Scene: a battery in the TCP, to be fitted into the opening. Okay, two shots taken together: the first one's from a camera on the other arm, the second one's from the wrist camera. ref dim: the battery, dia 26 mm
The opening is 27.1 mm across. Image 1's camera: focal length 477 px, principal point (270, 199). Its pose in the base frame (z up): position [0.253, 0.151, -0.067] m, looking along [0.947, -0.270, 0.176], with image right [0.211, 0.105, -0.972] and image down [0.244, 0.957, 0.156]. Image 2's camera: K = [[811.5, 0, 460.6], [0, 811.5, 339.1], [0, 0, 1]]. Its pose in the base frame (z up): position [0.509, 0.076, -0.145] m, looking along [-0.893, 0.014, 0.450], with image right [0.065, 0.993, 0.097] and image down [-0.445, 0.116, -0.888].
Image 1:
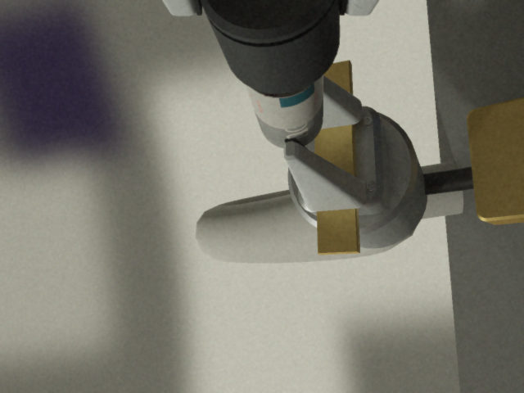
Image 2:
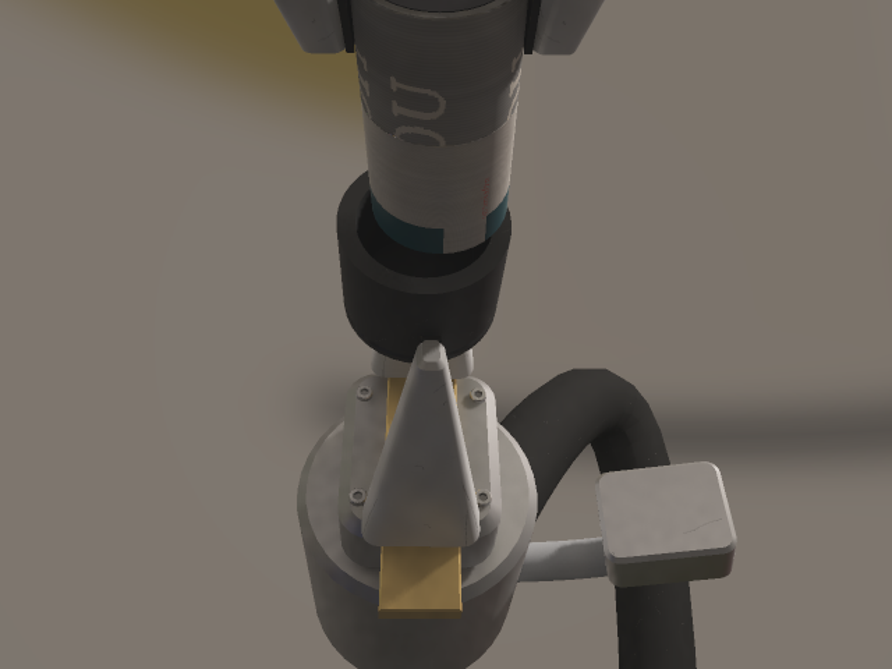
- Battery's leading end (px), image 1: (280, 58)
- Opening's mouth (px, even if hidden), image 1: (281, 40)
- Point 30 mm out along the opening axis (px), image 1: (291, 88)
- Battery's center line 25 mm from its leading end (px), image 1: (286, 92)
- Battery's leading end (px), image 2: (439, 202)
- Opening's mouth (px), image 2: (424, 221)
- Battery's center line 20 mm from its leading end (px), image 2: (439, 122)
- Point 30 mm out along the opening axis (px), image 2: (430, 106)
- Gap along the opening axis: 5 mm
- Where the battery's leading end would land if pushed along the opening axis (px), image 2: (438, 218)
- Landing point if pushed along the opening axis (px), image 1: (278, 49)
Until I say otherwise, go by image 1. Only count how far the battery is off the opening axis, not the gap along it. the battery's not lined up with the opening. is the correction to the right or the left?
to the right
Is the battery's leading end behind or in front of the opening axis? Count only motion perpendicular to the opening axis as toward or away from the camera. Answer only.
In front
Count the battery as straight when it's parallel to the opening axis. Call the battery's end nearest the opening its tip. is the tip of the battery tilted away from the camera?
no
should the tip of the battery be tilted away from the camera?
yes
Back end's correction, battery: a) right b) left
a
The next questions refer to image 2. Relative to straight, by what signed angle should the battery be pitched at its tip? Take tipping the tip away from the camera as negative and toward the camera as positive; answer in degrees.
-2°
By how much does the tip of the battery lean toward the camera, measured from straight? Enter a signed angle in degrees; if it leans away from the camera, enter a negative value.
2°
